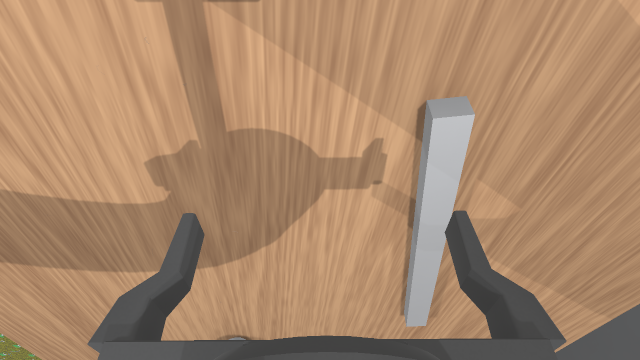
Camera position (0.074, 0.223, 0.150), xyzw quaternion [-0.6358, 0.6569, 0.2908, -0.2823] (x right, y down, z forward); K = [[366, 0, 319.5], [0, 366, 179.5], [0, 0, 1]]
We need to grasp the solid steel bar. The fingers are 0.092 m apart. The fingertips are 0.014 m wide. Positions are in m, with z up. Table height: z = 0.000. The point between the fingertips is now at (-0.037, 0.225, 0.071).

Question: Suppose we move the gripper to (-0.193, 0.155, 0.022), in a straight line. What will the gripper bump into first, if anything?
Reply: Nothing

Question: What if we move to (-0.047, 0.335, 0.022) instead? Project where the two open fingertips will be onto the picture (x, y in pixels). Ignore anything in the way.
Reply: (4, 159) and (191, 157)

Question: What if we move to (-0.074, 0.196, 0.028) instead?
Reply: (291, 196) and (468, 194)

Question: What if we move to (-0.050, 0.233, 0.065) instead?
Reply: (191, 232) and (417, 230)

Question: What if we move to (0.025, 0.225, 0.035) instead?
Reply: (170, 14) and (467, 10)
